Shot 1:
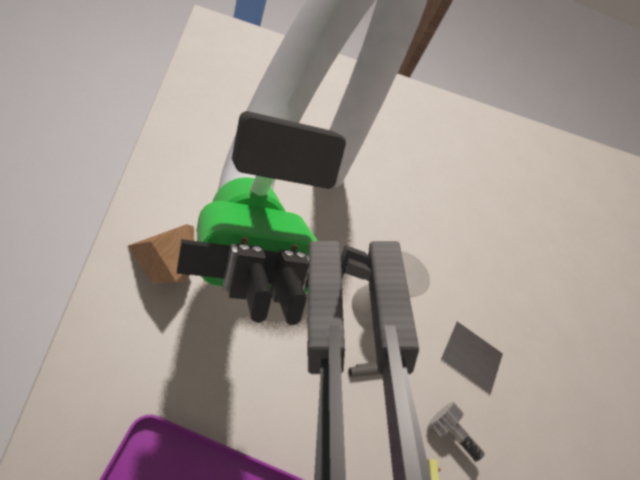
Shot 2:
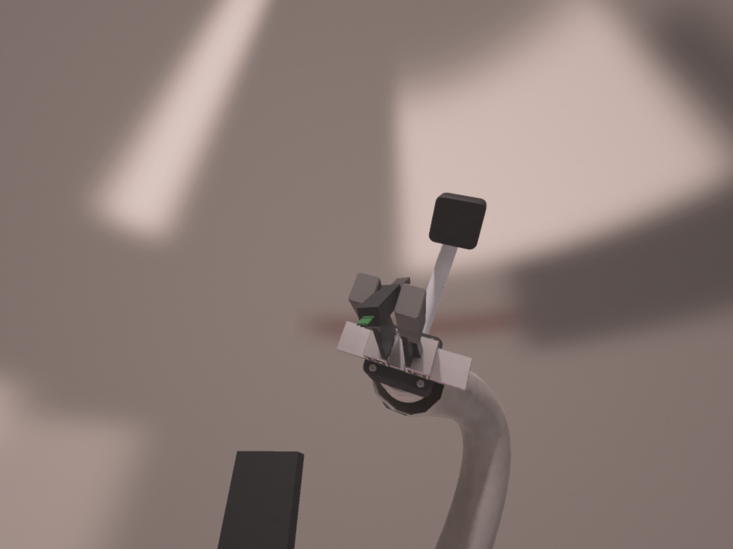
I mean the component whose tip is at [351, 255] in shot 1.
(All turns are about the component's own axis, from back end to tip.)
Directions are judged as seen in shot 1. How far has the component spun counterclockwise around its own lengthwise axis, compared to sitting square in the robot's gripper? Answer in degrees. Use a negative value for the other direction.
-20
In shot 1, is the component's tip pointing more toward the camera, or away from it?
away
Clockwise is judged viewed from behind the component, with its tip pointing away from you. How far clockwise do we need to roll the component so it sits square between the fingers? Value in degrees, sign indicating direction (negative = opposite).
-20
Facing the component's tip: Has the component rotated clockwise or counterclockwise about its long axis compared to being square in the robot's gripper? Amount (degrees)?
counterclockwise, 20°
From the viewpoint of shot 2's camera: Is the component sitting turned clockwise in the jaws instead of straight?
no
